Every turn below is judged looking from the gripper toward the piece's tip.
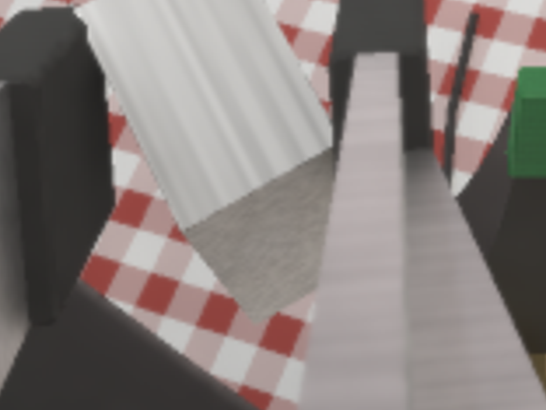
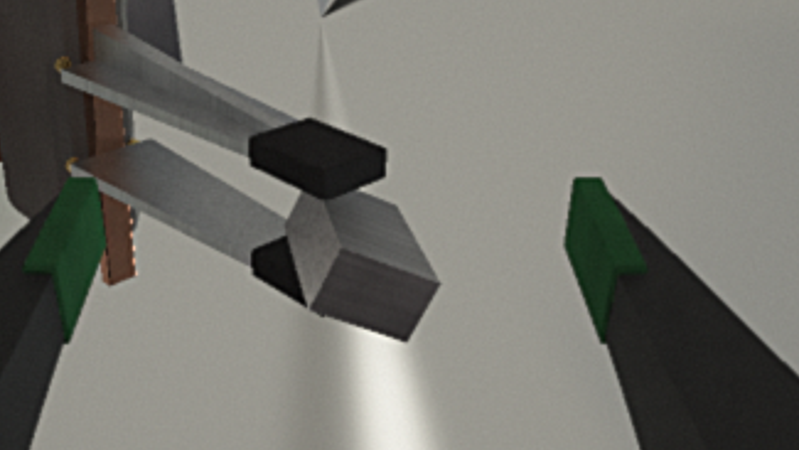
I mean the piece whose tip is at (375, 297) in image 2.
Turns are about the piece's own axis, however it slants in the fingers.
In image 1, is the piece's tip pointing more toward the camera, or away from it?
away

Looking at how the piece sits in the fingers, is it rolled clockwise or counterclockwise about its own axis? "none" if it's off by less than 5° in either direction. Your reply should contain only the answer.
counterclockwise

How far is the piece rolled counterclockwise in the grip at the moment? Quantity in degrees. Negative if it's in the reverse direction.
25.3
